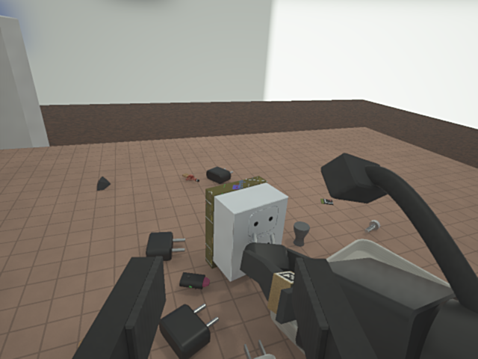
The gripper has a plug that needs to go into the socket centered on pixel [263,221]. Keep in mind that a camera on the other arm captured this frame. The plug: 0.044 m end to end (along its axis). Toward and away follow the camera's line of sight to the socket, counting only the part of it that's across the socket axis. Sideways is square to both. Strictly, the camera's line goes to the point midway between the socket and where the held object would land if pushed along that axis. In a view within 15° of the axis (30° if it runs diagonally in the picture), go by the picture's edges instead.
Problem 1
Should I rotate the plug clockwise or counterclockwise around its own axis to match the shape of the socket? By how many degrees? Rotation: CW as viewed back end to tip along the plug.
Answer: Counterclockwise, 4.5°
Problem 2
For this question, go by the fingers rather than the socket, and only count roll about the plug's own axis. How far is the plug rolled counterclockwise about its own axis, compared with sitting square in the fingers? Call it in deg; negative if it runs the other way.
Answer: +18.9
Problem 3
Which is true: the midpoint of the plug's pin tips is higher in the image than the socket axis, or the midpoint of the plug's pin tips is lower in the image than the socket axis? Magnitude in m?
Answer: Lower, 0.0106 m
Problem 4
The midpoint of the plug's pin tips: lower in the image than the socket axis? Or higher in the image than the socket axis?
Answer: Lower
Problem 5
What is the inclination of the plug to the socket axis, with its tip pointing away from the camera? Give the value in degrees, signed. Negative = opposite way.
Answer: +5.3
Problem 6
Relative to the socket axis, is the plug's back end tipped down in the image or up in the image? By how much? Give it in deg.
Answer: Down, 33.0°
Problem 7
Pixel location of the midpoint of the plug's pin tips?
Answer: (262, 234)
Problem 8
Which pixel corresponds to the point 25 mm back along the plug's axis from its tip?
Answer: (266, 256)
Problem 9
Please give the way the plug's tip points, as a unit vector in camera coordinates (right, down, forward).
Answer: [-0.07, -0.70, 0.71]
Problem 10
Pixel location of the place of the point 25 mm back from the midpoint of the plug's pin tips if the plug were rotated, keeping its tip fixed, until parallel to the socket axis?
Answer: (279, 248)
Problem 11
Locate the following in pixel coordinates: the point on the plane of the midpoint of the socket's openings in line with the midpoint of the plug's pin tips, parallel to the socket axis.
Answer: (259, 231)
